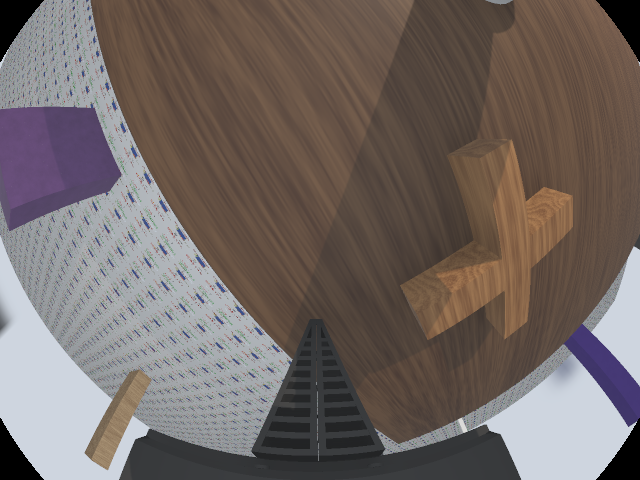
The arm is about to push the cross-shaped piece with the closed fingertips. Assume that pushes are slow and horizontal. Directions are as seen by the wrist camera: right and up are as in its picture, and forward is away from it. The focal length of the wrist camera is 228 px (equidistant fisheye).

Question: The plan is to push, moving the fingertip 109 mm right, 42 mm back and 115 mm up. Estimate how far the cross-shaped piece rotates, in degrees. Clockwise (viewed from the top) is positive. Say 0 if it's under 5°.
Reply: 33
